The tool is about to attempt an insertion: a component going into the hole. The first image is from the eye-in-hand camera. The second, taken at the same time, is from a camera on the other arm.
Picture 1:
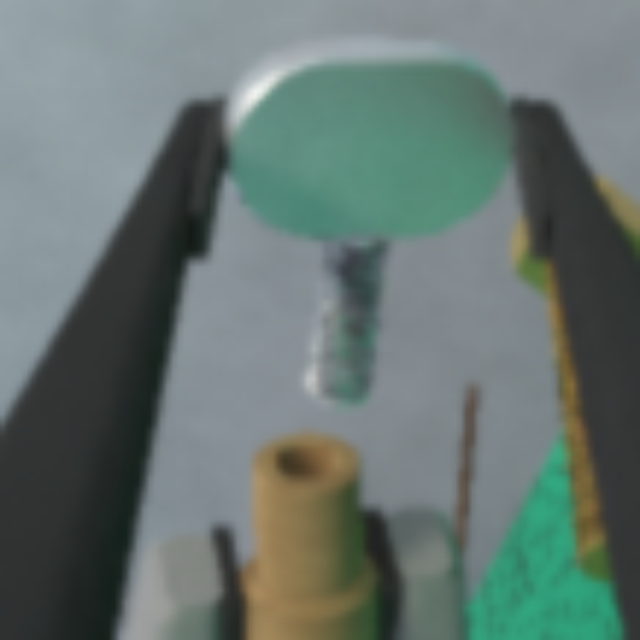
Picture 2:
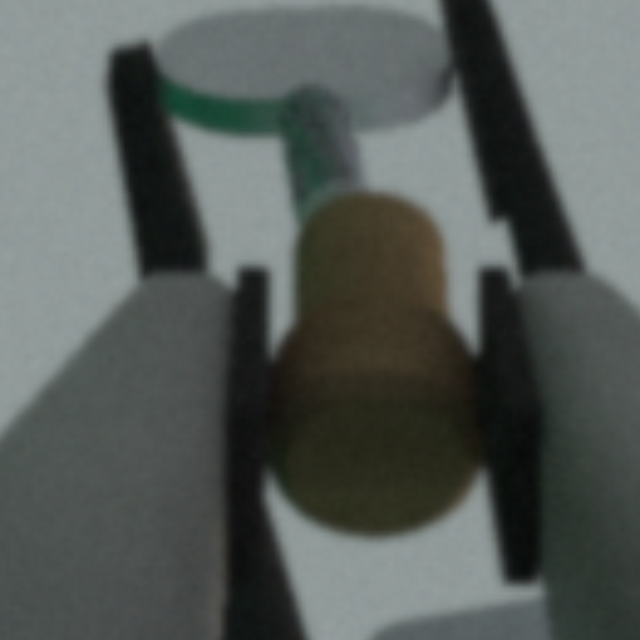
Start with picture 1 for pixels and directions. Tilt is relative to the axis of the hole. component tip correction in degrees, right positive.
6
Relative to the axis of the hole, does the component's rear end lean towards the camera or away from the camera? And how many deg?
4 degrees towards
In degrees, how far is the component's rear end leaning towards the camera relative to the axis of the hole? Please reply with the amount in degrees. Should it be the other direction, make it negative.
4
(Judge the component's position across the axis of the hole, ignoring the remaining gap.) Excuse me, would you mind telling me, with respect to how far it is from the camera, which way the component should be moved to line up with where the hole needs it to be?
Farther from the camera
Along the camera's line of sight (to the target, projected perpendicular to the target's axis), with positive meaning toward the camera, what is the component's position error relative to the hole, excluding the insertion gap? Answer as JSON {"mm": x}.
{"mm": 3.9}
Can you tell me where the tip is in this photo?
(339, 389)
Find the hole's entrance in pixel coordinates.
(306, 460)
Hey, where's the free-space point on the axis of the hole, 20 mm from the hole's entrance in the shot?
(303, 280)
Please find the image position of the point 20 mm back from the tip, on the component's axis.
(362, 203)
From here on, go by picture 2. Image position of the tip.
(335, 220)
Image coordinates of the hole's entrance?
(369, 251)
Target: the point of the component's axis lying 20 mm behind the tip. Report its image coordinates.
(311, 102)
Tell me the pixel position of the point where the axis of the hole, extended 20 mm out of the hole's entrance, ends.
(365, 103)
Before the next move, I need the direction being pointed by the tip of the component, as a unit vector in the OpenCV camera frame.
[0.09, 0.44, -0.89]
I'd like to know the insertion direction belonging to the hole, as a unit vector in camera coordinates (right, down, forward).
[0.00, 0.52, -0.85]
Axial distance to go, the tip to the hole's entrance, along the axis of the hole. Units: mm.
10.6 mm
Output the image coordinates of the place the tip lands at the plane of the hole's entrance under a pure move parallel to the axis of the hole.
(336, 302)
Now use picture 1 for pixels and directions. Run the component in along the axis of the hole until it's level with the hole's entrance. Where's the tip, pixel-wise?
(340, 482)
